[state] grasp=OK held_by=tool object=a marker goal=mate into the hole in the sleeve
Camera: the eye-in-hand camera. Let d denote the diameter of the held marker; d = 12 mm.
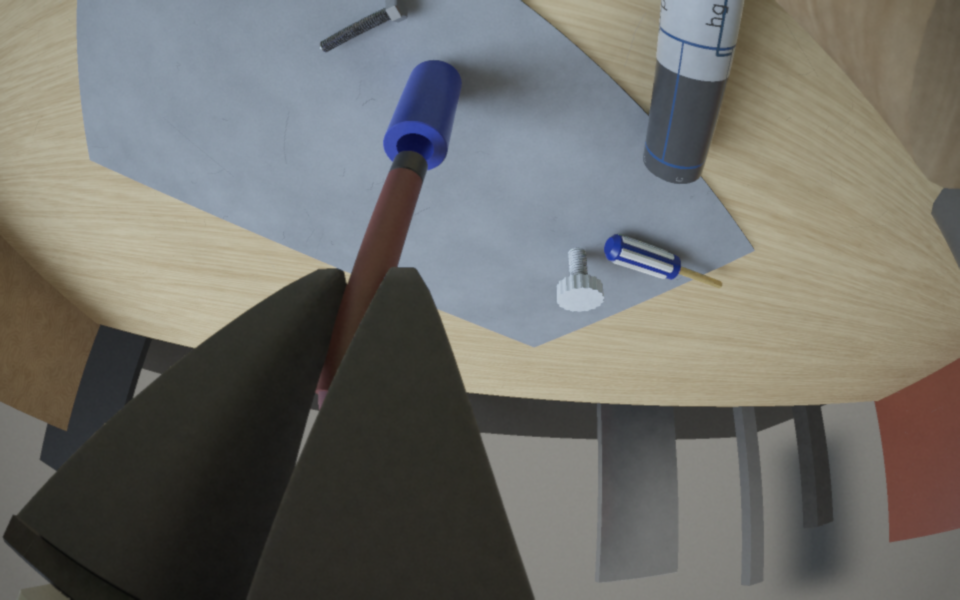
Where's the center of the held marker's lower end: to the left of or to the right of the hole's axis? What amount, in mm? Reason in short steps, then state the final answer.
Leading end at x=411, y=162, hole at x=414, y=148
Gap along the axis ≈ 6.9 mm
Pushed straight in, it lands at x=415, y=149
Its miss has a component of 0.7 px right
Scale that way ≈ 2.85 px/mm
Offset = 0.7 / 2.85 = 0.2 mm
Answer: Right, 0.2 mm

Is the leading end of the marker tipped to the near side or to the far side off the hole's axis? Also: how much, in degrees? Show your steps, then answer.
Leading end at x=411, y=162
50 mm back along its center line: x=368, y=289
If it were straight, that would be at x=379, y=288
The difference has a component of 3.6 px to the far side
At about 1.83 px/mm, that's 3.6 / 1.83 = 2.0 mm
Its tail end leans asin(2.0 / 50) = 2° that way, so its leading end points to the near side
Answer: Near side, 2 deg

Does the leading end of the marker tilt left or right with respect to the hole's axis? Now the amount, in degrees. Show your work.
Leading end at x=411, y=162
50 mm back along its center line: x=368, y=289
If it were straight, that would be at x=379, y=288
The difference has a component of 10.1 px left
At about 3.74 px/mm, that's 10.1 / 3.74 = 2.7 mm
Its tail end leans asin(2.7 / 50) = 3° that way, so its leading end points right
Answer: Right, 3 deg
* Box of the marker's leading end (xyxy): [397, 151, 425, 172]
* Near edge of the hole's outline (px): x=419, y=133
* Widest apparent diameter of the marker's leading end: 29 px
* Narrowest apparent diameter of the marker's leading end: 21 px
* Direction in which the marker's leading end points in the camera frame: [0.13, -0.87, 0.48]
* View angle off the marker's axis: 45 deg
